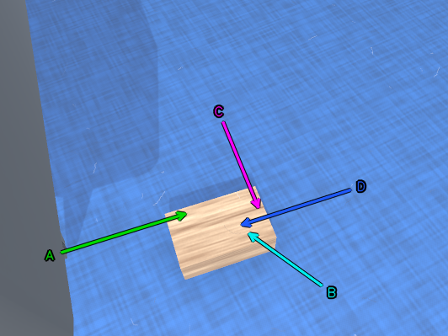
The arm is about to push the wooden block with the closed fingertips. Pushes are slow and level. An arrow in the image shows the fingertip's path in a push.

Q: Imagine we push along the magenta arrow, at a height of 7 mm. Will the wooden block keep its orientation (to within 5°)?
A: No

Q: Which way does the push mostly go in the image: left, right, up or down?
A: down

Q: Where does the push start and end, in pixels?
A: From (223, 122) to (258, 206)
